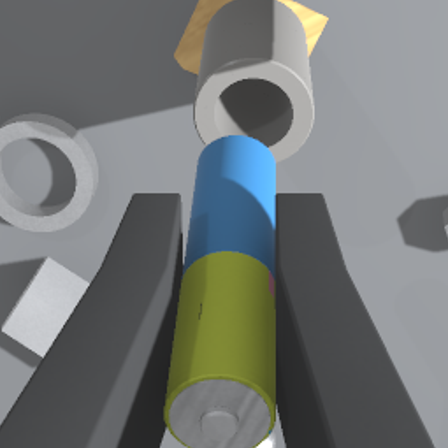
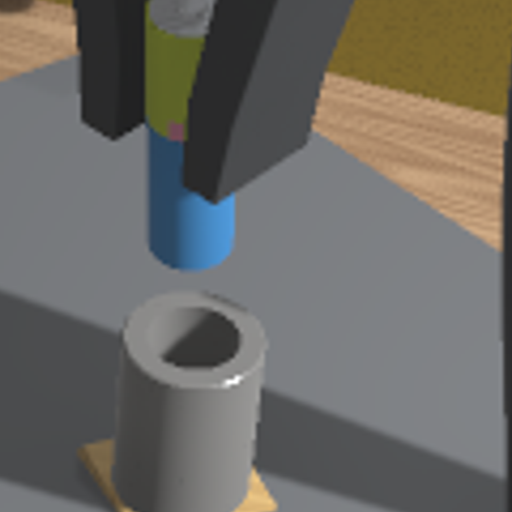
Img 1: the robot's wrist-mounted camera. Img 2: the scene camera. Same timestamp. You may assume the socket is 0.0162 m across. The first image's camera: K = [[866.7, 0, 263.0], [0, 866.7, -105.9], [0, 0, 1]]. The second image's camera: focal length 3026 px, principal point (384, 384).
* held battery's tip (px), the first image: (236, 166)
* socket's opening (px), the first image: (253, 114)
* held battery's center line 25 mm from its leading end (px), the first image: (229, 270)
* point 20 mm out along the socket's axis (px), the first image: (252, 170)
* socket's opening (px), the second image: (194, 337)
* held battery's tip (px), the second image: (190, 242)
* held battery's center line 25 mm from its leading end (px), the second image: (190, 130)
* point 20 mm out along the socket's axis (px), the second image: (202, 249)
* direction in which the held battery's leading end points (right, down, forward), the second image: [-0.05, 0.69, 0.72]
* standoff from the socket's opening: 19 mm
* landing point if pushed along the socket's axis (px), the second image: (182, 328)
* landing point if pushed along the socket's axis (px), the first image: (239, 113)
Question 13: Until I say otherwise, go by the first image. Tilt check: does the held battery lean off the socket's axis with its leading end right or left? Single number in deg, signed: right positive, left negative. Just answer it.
1
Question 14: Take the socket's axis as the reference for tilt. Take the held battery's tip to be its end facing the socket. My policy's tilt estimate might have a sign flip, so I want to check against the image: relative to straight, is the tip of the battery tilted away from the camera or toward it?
The tip is tilted toward the camera.
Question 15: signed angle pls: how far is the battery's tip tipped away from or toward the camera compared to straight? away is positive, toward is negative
-5°
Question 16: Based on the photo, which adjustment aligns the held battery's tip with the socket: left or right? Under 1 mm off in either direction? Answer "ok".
right
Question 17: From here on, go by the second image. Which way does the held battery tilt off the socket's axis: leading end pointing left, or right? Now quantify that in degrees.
4° right
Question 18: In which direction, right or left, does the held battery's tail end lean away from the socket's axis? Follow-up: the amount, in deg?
4° left
